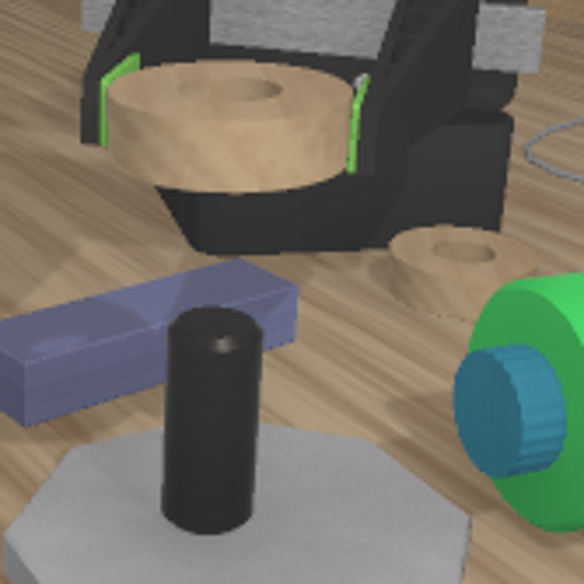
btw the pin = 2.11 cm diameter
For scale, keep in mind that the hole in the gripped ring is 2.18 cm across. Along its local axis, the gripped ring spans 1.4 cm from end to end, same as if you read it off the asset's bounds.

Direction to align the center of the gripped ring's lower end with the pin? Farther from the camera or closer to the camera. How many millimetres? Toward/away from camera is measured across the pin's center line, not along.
7 mm closer

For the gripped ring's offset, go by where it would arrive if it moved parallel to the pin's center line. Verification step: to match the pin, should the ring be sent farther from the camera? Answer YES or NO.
NO

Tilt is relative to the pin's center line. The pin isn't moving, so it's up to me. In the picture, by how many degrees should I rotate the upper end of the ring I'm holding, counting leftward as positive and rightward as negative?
-2.3°

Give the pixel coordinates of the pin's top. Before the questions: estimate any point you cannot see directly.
(216, 322)

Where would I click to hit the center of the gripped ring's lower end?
(229, 156)

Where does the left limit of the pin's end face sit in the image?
(176, 320)

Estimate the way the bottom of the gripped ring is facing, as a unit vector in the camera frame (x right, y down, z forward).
[-0.02, 0.93, 0.37]

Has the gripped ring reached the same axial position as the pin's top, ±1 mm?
No

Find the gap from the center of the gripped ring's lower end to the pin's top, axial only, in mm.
35

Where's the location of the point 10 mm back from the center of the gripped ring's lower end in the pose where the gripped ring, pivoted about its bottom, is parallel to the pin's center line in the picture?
(232, 110)

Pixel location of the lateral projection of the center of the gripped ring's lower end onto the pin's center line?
(223, 165)
